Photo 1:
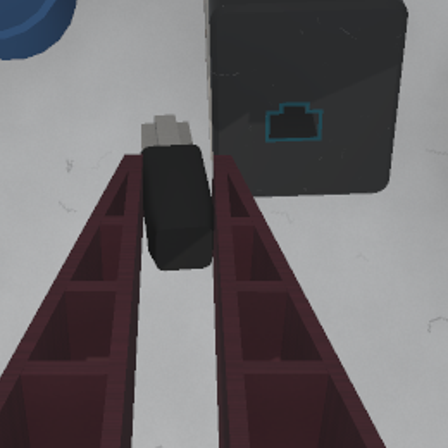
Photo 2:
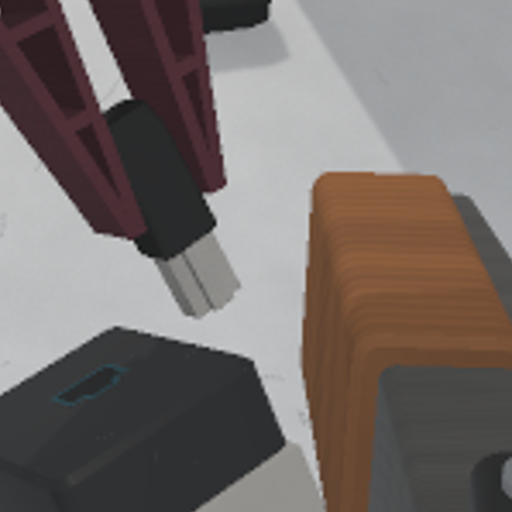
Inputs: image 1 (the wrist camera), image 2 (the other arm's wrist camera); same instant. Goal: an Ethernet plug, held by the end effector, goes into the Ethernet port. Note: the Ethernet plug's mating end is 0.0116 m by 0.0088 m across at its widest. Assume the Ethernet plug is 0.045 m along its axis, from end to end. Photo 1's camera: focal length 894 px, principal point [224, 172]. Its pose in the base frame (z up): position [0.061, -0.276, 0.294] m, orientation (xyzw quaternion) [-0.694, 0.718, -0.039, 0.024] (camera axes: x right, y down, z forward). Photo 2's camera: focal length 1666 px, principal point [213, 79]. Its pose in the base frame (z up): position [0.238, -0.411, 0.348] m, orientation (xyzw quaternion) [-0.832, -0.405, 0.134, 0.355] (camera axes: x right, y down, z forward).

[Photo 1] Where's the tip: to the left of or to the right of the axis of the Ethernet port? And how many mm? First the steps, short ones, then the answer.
Tip at [164, 133], Ethernet port at [293, 125]
Gap along the axis ≈ 0.8 mm
Pushed straight in, it lands at [164, 131]
Its miss has a component of 129.2 px to the left
Scale that way ≈ 4.04 px/mm
Offset = 129.2 / 4.04 = 32.0 mm
=> left, 32.0 mm

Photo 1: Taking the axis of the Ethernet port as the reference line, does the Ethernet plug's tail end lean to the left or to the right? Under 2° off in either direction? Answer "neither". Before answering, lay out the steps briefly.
Tip at [164, 133]
30 mm back along its center line: [177, 206]
If it were straight, that would be at [162, 207]
The difference has a component of 14.8 px to the right
At about 4.56 px/mm, that's 14.8 / 4.56 = 3.2 mm
Its tail end leans asin(3.2 / 30) = 6° that way, so its tip points to the left
=> right
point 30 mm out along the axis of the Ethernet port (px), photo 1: [307, 198]
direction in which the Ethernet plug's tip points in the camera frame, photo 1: [-0.14, -0.57, 0.81]
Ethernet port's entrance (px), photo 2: [89, 384]
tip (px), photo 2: [212, 301]
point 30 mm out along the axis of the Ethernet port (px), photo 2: [29, 247]
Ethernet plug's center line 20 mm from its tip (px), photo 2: [168, 219]
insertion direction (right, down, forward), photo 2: [0.36, 0.91, 0.21]
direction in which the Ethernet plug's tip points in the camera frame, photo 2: [0.44, 0.86, 0.26]
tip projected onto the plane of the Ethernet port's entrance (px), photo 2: [214, 304]
